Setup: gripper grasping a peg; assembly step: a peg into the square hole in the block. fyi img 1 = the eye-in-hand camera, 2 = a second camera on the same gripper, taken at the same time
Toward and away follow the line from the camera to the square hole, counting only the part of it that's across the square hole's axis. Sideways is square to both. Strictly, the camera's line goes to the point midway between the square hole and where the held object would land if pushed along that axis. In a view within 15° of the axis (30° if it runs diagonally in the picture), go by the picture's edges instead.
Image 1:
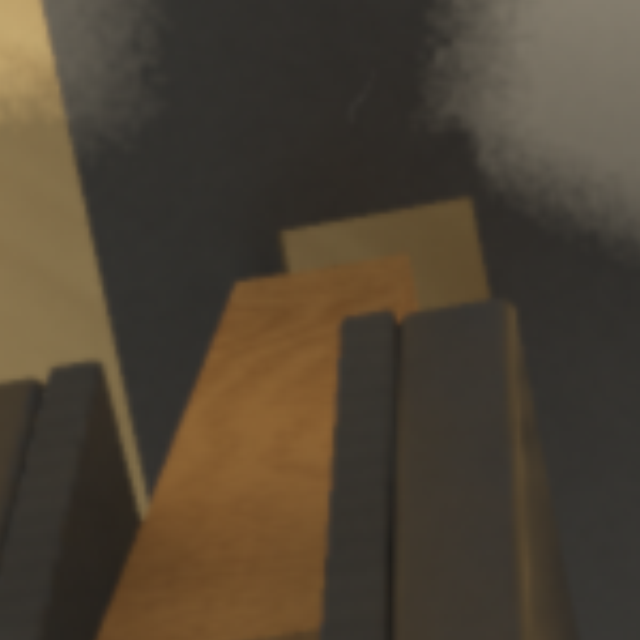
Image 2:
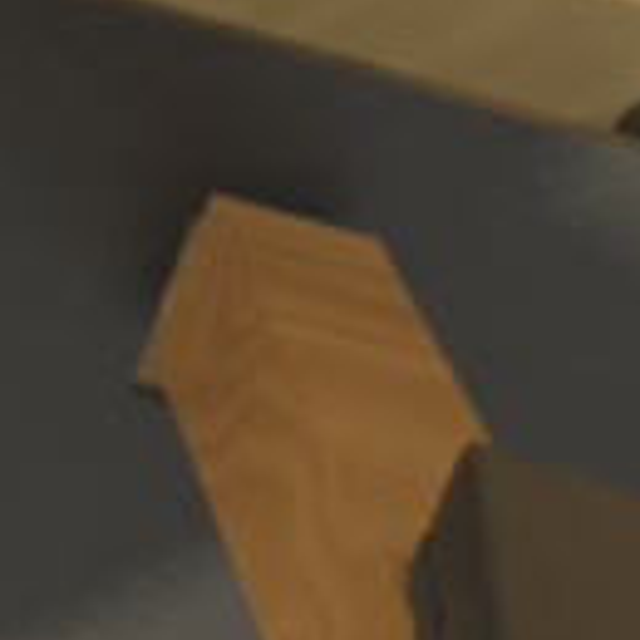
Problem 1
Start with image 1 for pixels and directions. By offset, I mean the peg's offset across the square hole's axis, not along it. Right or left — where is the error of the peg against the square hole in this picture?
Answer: Left

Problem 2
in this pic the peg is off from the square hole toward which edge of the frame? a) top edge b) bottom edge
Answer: b
